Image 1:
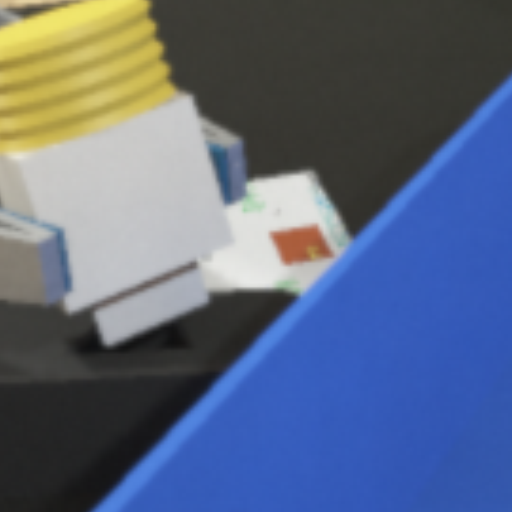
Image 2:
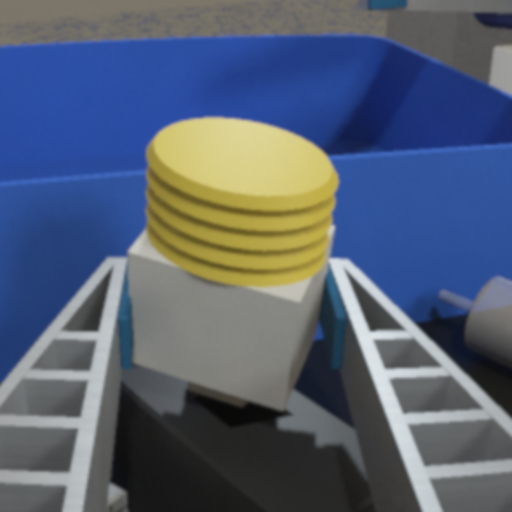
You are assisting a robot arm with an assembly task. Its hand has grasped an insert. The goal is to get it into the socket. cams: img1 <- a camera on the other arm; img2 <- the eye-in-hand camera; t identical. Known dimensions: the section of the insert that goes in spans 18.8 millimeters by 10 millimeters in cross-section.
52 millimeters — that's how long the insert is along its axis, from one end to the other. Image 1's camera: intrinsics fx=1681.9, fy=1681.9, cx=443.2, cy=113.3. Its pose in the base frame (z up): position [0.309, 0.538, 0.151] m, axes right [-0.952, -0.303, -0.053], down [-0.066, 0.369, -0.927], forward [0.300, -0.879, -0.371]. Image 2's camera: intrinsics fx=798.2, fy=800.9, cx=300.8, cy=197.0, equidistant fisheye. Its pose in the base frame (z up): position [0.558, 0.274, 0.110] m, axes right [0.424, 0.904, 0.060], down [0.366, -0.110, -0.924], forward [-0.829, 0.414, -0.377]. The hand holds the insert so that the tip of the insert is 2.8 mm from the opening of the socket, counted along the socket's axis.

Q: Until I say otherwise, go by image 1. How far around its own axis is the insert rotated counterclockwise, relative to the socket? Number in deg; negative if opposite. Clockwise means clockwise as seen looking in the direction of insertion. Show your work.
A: Across its tip, its midline runs from x=100, y=337 to x=194, y=297
Matched to the socket, that would run from x=99, y=328 to x=197, y=305
So it's rolled about 31° counterclockwise
=> 31
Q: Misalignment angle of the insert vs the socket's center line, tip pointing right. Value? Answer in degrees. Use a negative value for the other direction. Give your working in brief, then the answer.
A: Tip at x=148, y=317
50 mm back along its center line: x=57, y=32
If it were straight, that would be at x=109, y=33
The difference has a component of 52.8 px left
At about 6.51 px/mm, that's 52.8 / 6.51 = 8.1 mm
Its top leans asin(8.1 / 50) = 9° that way, so its tip points right
=> 9
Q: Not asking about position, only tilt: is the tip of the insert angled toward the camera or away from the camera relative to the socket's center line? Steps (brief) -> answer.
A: If it were straight, the insert would be seen about 62° from end-on
It's seen about 71° from end-on
Its top leans 71 - 62 = 9° away from the camera, so its tip points toward the camera
=> toward
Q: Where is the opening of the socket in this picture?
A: x=133, y=333
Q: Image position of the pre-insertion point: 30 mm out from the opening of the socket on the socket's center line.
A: x=110, y=168
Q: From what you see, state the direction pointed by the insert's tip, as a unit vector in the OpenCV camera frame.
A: [0.24, 0.93, 0.26]
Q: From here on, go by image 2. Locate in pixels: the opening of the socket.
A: x=232, y=399
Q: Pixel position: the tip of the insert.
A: x=224, y=381
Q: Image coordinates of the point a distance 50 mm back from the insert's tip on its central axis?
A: x=241, y=164
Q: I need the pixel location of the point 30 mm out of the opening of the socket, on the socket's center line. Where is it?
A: x=236, y=263
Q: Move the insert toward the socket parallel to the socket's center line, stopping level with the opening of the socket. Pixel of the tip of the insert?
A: x=223, y=393
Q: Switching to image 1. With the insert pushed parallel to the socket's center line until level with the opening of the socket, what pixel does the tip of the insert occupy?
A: x=150, y=332
